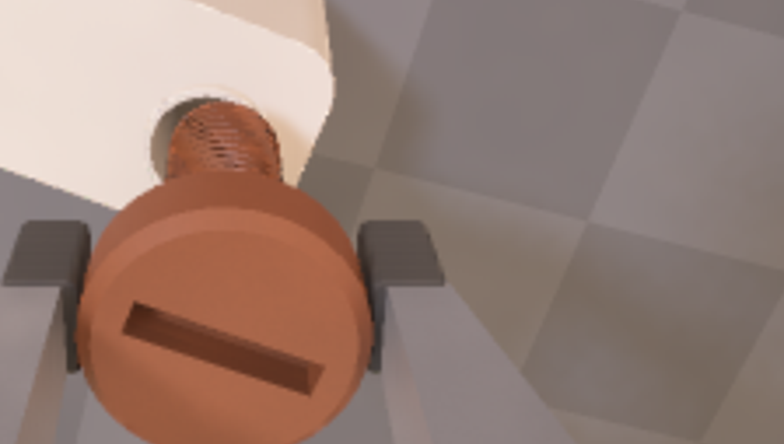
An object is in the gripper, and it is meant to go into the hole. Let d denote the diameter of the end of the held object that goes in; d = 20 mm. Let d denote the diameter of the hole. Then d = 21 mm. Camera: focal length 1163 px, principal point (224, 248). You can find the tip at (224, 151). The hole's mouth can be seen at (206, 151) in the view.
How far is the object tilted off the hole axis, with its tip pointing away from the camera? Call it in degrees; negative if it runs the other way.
+1
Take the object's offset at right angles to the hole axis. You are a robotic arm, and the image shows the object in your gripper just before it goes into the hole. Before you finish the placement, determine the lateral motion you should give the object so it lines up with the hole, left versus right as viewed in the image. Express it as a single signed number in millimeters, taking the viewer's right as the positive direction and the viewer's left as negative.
-3 mm
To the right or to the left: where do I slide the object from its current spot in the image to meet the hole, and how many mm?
To the left, 3 mm
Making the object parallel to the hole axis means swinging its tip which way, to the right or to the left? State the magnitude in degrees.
2° right
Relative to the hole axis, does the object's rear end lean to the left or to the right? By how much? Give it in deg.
2° right
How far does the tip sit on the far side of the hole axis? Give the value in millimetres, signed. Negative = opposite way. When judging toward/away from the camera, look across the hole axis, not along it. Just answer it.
-3
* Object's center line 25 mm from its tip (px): (224, 212)
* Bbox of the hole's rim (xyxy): [149, 96, 264, 202]
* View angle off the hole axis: 23°
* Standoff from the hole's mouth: 7 mm
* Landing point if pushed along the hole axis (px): (225, 137)
